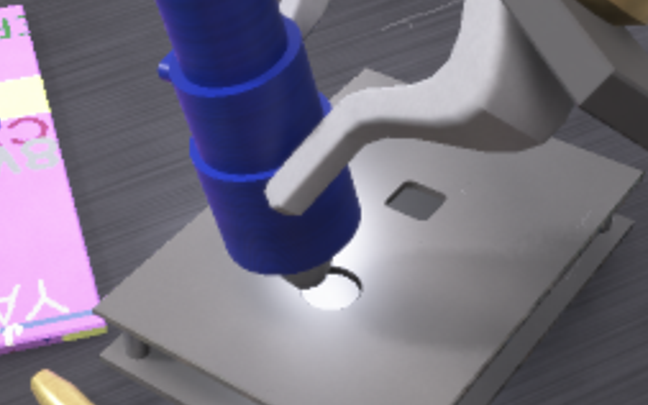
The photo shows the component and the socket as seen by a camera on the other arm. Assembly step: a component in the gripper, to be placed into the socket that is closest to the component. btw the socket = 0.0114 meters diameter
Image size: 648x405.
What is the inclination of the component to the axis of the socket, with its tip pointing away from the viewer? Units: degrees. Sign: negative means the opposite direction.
2
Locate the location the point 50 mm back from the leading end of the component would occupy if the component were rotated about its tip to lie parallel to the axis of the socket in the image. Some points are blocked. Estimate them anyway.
[311, 52]
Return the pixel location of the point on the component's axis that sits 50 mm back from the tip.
[238, 65]
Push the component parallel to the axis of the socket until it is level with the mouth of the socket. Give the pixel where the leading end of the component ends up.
[308, 290]
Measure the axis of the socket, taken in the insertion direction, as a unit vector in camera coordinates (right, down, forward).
[0.07, 0.73, 0.68]
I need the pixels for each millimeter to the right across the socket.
5.3
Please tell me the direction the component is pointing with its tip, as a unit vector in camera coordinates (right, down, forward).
[0.30, 0.69, 0.66]
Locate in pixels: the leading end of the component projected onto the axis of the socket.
[330, 271]
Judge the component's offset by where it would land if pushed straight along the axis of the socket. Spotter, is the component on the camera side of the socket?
Yes
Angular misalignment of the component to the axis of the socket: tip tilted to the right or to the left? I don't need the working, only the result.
right
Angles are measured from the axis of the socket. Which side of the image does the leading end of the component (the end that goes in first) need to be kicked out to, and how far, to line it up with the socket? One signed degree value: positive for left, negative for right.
14°
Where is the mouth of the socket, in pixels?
[330, 287]
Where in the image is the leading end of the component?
[309, 275]
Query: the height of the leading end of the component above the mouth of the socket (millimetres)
4.0 mm
